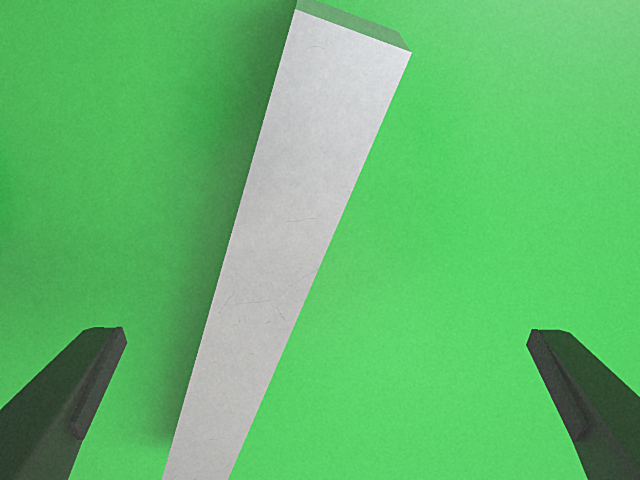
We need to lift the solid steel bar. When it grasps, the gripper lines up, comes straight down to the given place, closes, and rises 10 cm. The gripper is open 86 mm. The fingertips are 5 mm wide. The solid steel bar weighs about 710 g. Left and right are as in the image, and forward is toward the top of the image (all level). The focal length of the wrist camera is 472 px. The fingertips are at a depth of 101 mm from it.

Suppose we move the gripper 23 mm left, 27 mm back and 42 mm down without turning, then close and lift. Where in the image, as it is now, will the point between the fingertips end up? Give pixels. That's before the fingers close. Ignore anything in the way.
[251, 298]

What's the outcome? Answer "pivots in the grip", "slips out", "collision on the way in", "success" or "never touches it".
success

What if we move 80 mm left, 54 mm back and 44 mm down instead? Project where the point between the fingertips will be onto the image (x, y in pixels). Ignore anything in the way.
[98, 350]

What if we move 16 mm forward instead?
[328, 275]

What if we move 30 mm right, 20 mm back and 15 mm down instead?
[438, 348]
